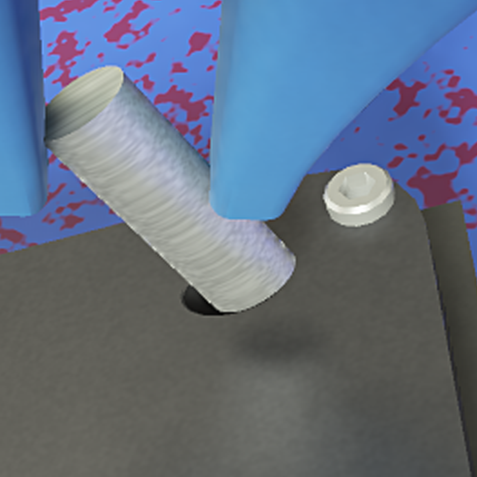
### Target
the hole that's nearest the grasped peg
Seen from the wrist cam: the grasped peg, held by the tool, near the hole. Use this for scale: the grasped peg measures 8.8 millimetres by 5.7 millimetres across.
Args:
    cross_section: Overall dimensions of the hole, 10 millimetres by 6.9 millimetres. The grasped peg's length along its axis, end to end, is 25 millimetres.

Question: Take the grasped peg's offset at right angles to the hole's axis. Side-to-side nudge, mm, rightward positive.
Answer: -1.8 mm
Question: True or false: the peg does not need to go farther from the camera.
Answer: False
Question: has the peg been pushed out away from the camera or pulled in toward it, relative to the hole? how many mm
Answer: pulled in toward the camera, 5.3 mm
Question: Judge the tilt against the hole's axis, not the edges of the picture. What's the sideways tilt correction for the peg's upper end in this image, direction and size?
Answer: Right, 18°
